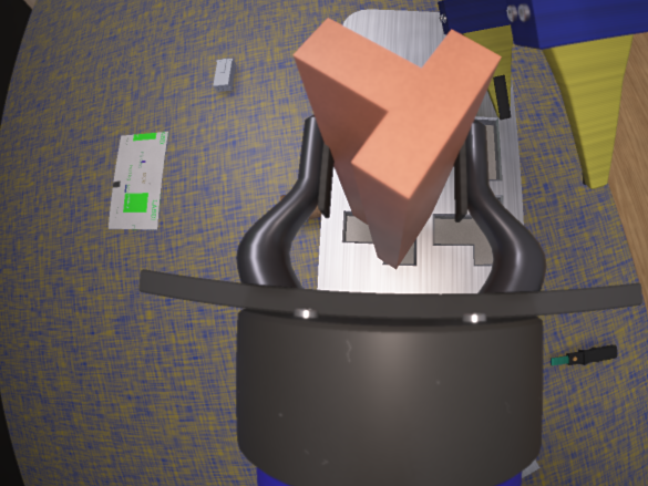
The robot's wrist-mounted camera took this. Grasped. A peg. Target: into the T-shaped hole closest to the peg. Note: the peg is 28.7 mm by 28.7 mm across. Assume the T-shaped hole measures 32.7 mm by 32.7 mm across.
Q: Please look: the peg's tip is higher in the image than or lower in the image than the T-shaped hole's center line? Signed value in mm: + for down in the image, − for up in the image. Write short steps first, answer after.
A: Bottom at (386, 224), T-shaped hole at (379, 227)
Gap along the axis ≈ 11.5 mm
Pushed straight in, it lands at (386, 229)
Its miss has a component of 1.2 px down in the image
Scale that way ≈ 2.11 px/mm
Offset = 1.2 / 2.11 = 0.6 mm
Final answer: 0.6
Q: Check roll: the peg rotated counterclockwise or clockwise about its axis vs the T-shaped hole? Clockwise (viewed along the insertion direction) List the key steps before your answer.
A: Across its bottom, its midline runs from (359, 207) to (414, 242)
Matched to the T-shaped hole, that would run from (353, 223) to (419, 225)
So it's rolled about 31° clockwise
Final answer: clockwise
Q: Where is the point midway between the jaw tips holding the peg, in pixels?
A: (395, 121)
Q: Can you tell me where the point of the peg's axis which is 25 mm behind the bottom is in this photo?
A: (385, 212)
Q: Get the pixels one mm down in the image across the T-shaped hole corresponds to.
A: 2.1
